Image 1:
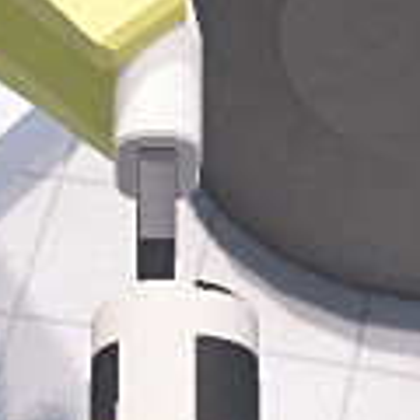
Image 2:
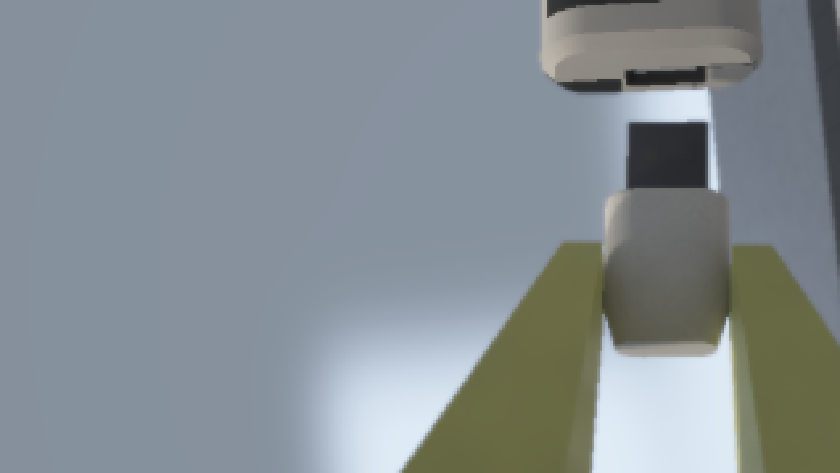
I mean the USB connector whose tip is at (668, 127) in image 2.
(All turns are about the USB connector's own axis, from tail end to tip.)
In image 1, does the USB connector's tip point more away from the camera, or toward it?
Toward
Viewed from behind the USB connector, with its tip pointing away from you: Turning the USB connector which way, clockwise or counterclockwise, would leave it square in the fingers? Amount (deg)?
Clockwise, 3 degrees
